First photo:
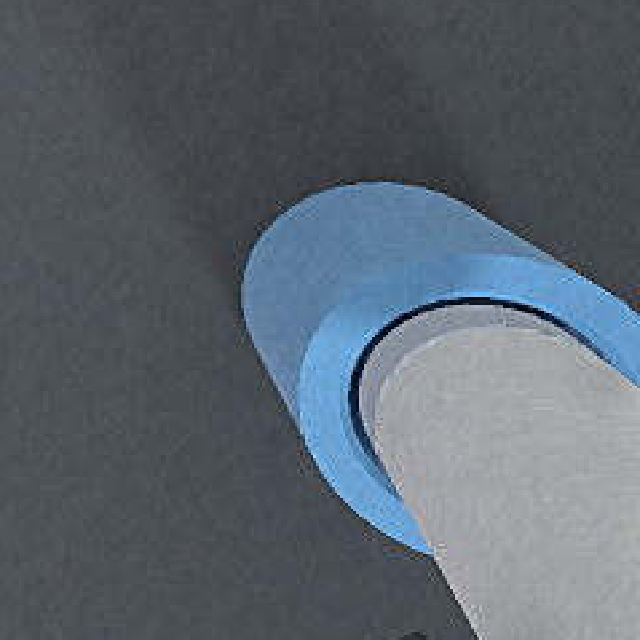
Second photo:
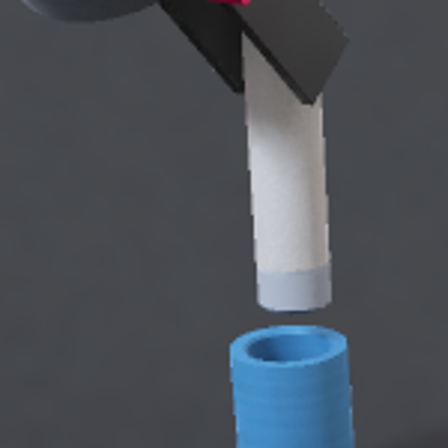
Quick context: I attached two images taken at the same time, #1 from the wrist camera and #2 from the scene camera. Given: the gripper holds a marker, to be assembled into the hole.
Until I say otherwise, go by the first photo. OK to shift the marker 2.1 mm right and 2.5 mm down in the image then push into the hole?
Not yet. Tilt the marker's tail end 2° right, pivoting on its leading end. Then make that move, and push it straight in.
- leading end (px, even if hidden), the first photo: (481, 405)
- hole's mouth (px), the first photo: (486, 412)
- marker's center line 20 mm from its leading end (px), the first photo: (556, 492)
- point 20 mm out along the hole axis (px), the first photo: (573, 504)
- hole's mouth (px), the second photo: (288, 345)
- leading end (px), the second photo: (295, 304)
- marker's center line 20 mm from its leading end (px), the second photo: (289, 208)
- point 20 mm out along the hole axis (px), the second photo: (280, 252)
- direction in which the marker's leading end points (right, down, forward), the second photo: [0.01, 0.91, 0.42]
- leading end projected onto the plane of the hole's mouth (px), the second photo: (298, 340)
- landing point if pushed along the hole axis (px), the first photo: (454, 376)
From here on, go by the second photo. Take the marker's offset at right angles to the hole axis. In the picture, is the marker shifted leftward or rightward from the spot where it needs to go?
It's shifted rightward.
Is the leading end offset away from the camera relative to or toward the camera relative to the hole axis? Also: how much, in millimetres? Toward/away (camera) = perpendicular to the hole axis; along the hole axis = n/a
2.5 mm away
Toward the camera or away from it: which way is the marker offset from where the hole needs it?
Away
